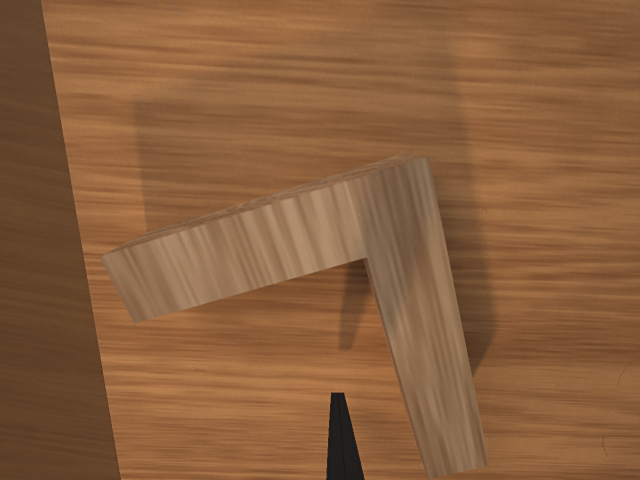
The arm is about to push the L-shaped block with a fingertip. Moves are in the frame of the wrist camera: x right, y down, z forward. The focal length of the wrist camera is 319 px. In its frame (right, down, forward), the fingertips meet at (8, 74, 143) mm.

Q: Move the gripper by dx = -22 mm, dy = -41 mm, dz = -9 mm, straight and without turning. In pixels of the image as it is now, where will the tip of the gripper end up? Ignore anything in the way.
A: (285, 317)

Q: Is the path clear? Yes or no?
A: Yes

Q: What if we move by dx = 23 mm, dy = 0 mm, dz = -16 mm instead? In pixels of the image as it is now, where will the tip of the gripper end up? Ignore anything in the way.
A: (396, 425)

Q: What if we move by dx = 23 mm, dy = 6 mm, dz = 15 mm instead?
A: (382, 402)
